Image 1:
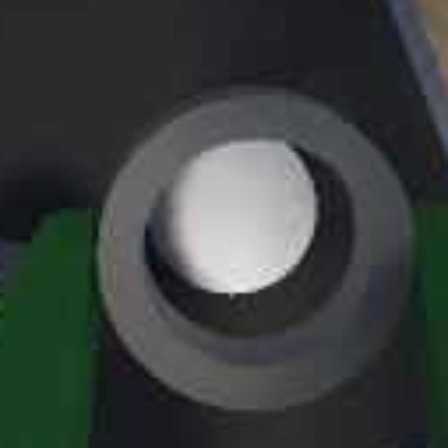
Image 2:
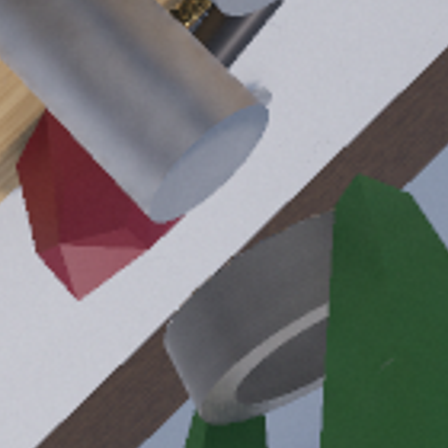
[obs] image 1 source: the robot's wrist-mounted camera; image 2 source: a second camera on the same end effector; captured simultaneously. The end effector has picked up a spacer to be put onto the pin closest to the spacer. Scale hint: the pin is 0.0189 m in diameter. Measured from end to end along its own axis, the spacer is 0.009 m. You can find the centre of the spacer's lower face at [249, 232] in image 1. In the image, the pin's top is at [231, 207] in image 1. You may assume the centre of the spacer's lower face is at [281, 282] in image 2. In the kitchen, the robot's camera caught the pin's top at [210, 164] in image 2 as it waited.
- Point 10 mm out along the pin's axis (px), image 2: [268, 223]
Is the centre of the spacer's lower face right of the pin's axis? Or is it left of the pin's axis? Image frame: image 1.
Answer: Right
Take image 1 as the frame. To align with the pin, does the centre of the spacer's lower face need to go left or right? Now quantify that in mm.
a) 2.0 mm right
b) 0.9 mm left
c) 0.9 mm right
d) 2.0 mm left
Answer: d
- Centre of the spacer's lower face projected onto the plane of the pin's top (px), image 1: [249, 237]
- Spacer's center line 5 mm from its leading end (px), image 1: [253, 244]
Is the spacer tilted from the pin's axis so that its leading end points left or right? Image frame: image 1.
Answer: Left
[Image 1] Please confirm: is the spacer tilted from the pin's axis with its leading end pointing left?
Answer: Yes
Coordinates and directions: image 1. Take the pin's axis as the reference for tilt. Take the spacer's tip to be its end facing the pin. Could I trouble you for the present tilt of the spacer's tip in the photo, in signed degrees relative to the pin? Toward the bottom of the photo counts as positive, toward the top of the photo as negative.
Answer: -14°
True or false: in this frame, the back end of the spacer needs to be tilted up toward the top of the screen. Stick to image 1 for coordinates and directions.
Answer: True
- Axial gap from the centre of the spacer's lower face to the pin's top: 16.2 mm
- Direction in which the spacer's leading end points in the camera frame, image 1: [-0.05, -0.07, 1.00]
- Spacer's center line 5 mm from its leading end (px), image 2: [303, 320]
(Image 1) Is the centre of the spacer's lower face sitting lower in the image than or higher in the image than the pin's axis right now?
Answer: Lower
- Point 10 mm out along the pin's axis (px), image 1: [230, 202]
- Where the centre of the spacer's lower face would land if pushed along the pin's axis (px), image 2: [186, 183]
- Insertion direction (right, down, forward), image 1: [0.04, 0.18, 0.98]
